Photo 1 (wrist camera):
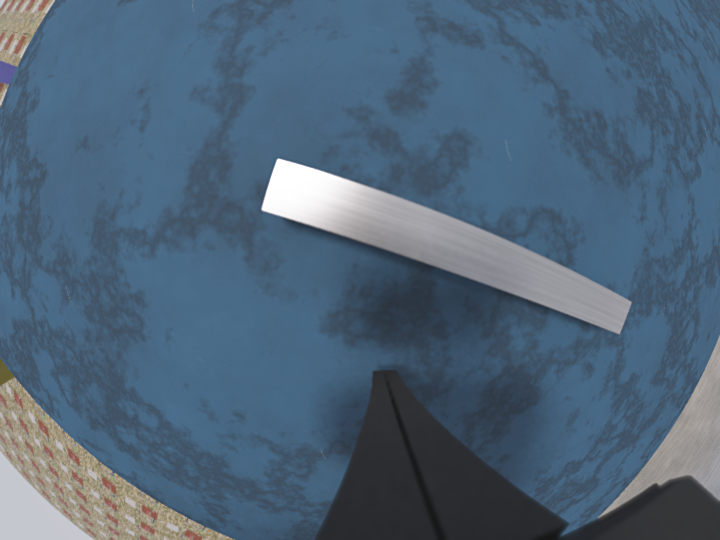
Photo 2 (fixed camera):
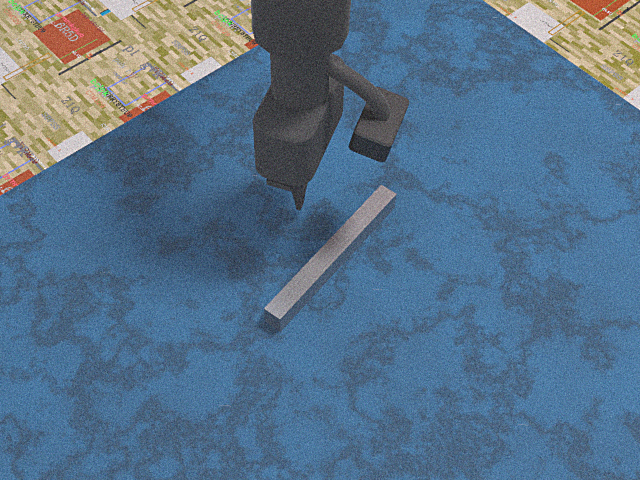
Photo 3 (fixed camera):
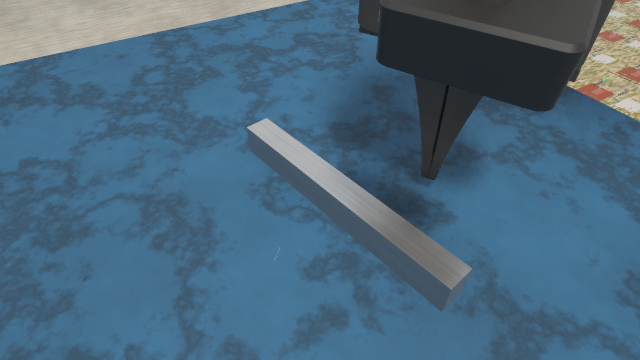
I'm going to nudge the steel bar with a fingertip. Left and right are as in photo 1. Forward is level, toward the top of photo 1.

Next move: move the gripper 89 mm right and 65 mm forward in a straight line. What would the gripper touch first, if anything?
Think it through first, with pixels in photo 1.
Path of the gripper's tip: (383, 373) to (580, 218)
Height above the table: 10 mm to 10 mm
After 53 mm, a finger hits the steel bar at (518, 295).
Answer: The steel bar
